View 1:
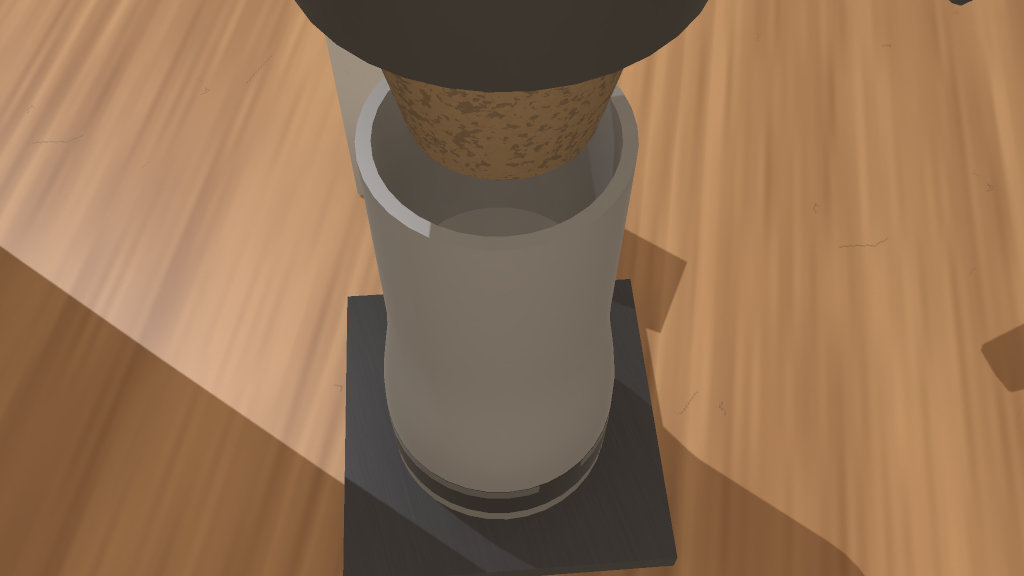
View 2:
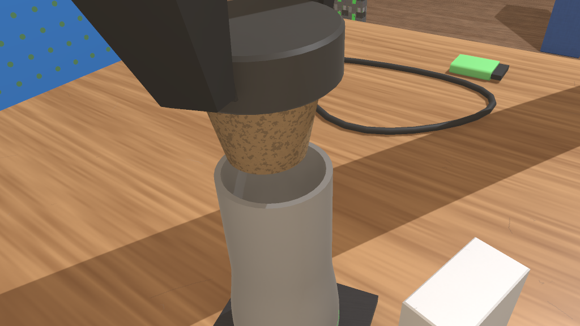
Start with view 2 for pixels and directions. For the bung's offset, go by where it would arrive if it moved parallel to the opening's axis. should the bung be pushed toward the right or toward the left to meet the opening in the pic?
toward the right
